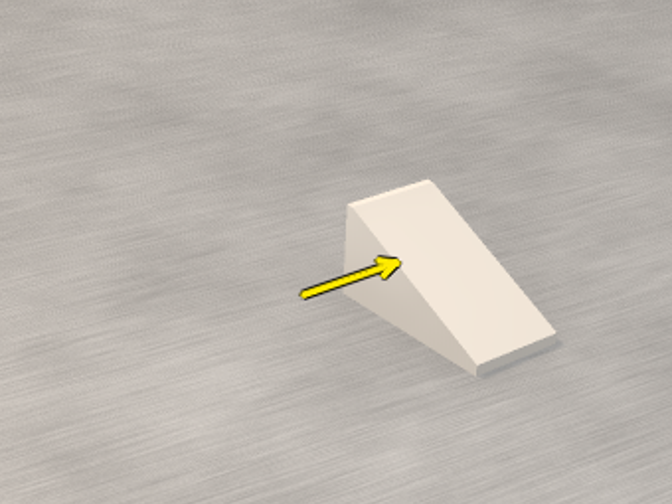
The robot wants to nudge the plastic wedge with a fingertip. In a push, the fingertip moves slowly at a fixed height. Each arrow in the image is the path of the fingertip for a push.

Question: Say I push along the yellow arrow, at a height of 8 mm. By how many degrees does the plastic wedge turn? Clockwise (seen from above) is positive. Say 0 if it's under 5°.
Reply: 52
